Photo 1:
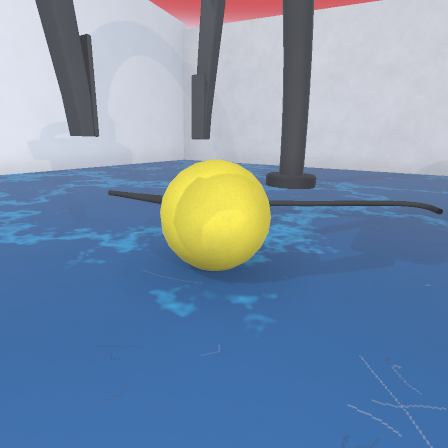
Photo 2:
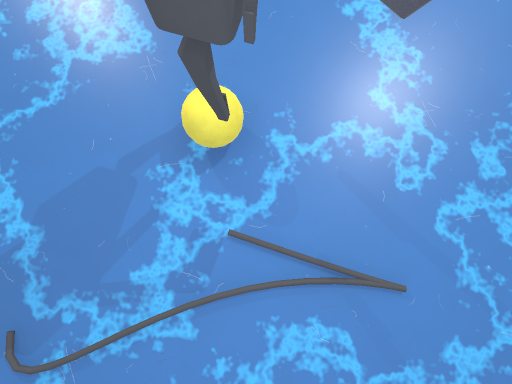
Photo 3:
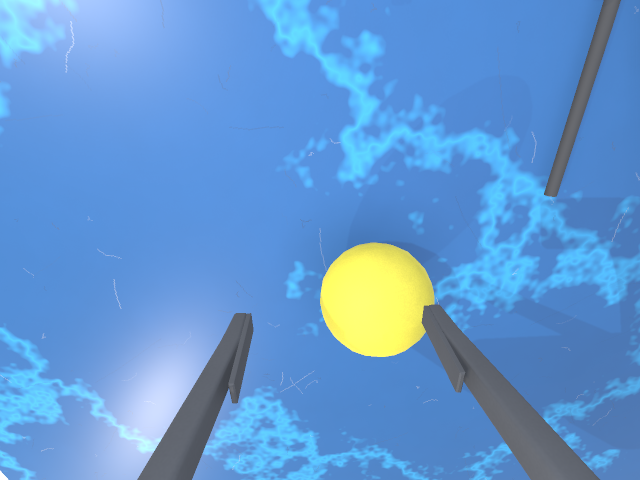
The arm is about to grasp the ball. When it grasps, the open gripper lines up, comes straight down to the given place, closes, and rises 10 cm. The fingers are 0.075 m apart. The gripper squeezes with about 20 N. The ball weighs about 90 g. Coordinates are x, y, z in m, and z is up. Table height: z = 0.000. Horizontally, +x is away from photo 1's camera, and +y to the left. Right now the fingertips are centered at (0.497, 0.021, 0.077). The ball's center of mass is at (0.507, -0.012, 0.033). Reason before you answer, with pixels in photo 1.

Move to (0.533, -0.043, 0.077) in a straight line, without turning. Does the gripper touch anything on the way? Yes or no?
Path of the gripper's tip: (155, 138) to (266, 141)
Height above the table: 0.077 m to 0.077 m
Nothing is in the way.
Answer: No
